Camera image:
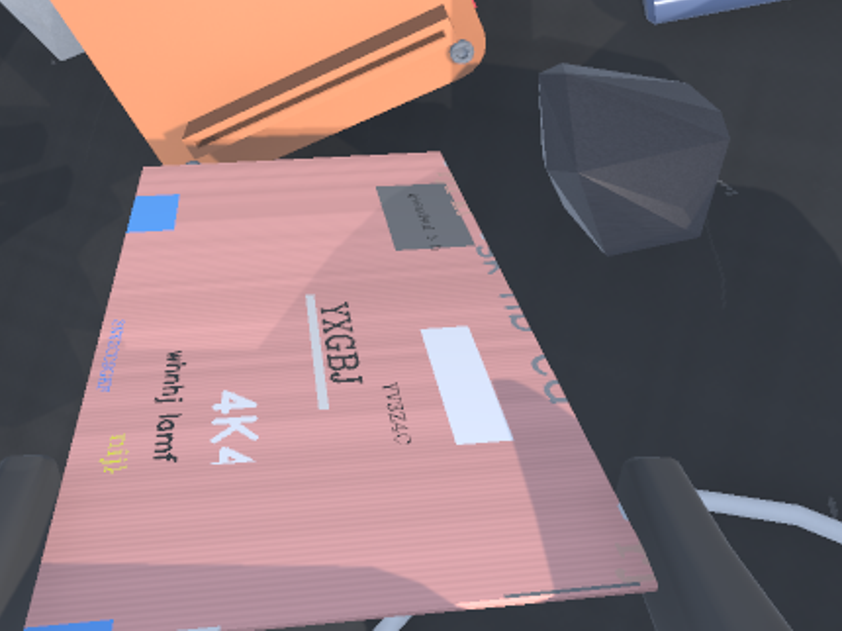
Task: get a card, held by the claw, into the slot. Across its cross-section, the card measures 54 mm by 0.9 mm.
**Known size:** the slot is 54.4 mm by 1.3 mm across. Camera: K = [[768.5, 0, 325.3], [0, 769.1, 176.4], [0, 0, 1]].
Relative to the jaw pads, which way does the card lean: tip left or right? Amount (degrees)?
Left, 6°
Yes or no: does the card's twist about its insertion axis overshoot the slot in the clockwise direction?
Yes
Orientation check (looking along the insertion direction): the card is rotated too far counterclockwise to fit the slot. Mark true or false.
False
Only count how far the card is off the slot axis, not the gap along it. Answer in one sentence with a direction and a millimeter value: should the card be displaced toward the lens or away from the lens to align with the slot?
It should be displaced 6 mm toward the lens.
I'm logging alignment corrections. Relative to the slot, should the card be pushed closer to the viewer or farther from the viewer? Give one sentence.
It should be pushed closer to the viewer.
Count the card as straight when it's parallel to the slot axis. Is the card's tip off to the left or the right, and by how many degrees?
The left, 5°
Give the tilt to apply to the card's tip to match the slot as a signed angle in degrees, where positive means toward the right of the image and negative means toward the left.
+5°
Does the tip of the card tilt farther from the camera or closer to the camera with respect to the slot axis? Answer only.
Farther
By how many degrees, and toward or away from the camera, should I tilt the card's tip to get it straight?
3 degrees, toward the camera.
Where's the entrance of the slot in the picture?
(315, 92)
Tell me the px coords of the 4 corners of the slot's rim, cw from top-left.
(199, 141), (437, 33), (440, 39), (202, 146)
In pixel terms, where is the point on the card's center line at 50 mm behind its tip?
(316, 339)
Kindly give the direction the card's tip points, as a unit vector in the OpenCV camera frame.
[-0.09, -0.46, 0.88]
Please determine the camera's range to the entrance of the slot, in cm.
15.2 cm
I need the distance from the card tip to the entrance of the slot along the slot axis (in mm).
17 mm
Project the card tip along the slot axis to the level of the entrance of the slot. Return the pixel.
(297, 120)
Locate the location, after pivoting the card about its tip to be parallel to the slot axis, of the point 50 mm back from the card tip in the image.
(276, 353)
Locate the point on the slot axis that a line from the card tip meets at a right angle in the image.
(313, 130)
